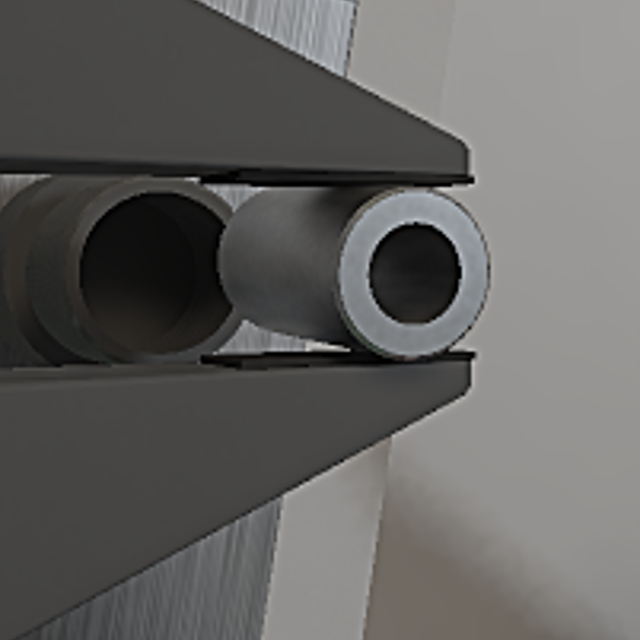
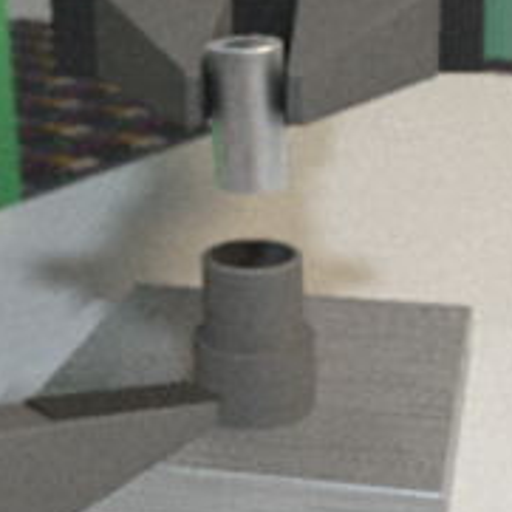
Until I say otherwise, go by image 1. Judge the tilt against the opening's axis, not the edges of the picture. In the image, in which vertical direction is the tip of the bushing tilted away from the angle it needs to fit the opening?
Up

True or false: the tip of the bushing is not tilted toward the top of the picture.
False

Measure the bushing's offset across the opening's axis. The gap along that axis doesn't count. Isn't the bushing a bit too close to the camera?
No

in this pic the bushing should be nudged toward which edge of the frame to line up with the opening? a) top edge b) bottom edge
b

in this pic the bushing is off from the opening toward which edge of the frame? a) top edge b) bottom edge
a

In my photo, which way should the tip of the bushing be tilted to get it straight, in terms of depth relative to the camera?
Away from the camera

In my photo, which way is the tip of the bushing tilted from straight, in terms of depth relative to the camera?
Toward the camera
